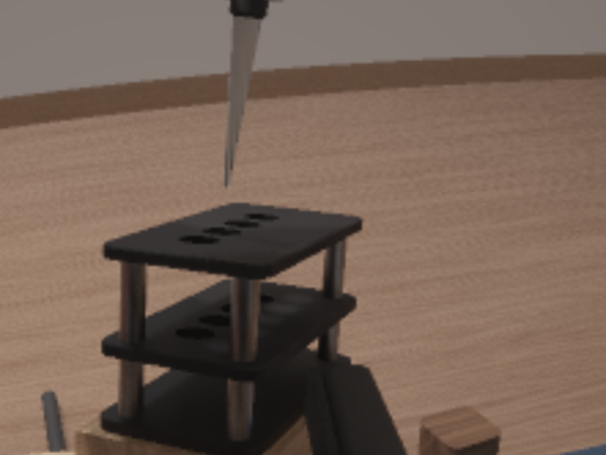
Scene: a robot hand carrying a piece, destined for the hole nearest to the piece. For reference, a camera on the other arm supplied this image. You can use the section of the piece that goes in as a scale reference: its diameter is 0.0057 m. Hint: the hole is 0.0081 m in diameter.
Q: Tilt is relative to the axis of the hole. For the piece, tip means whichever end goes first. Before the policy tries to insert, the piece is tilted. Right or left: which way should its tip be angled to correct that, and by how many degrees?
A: Right, 5 degrees
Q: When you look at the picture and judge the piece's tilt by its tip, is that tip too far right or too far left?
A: The tip is too far left.
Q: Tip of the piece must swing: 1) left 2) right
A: 2
